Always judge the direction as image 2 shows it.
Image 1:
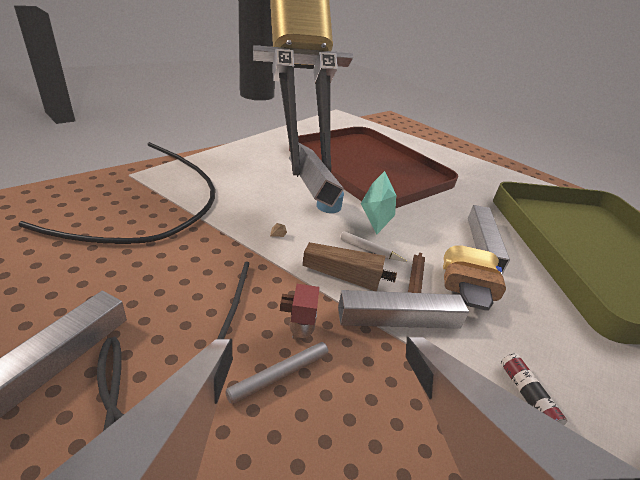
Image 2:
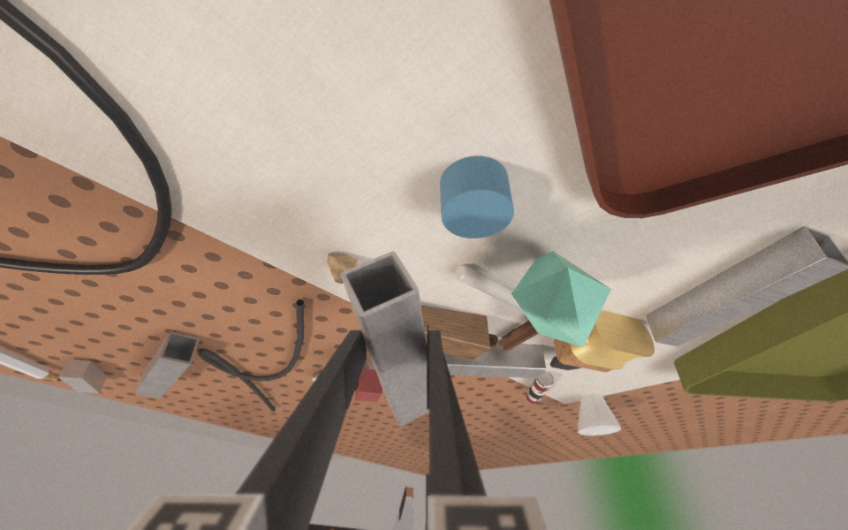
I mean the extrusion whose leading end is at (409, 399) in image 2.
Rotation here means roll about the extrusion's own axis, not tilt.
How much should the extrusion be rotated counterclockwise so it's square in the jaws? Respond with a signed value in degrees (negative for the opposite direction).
-27
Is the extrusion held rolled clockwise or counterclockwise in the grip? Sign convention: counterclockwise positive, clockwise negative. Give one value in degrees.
27
